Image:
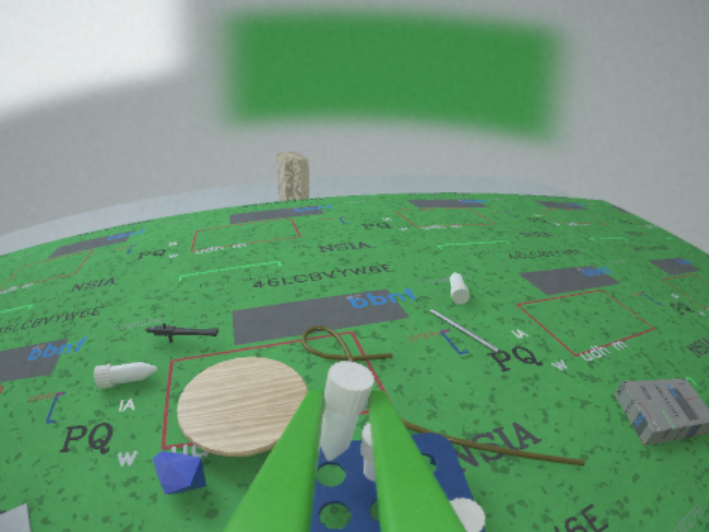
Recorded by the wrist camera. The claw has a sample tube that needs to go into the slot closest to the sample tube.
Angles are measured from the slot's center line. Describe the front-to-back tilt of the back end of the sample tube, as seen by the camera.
Leaning away from the camera
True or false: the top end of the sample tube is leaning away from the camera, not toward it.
True
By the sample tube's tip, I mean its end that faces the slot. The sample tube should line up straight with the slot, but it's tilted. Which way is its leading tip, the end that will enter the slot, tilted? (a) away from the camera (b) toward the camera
b
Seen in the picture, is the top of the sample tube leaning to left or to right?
right
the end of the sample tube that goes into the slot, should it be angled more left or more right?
right
